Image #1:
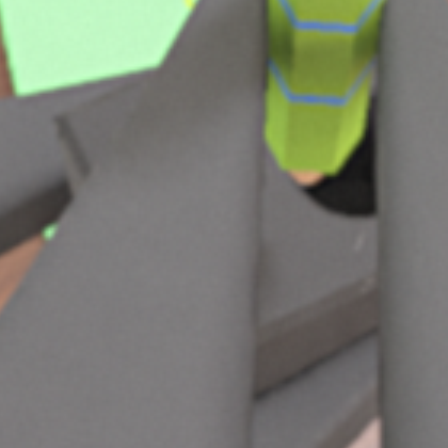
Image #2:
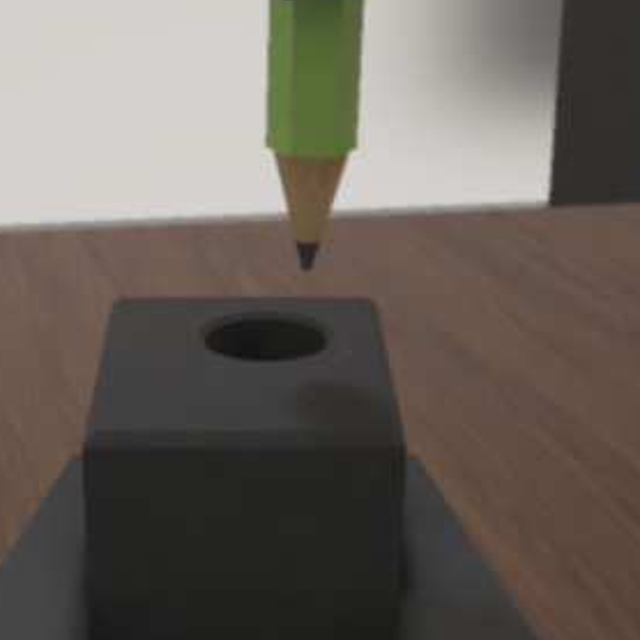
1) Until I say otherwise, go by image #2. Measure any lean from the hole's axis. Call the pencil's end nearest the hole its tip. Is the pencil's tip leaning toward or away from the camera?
It's leaning toward the camera.

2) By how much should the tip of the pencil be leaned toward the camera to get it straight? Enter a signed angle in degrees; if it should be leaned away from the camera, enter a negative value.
-2°

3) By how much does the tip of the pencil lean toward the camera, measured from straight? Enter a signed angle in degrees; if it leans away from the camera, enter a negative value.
2°

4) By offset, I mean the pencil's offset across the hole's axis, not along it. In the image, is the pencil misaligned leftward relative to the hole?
No

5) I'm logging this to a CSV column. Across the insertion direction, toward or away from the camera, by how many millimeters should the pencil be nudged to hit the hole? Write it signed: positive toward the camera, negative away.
-7.9

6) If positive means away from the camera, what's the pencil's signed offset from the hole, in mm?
-7.9 mm

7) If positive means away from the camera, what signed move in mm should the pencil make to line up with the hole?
+7.9 mm
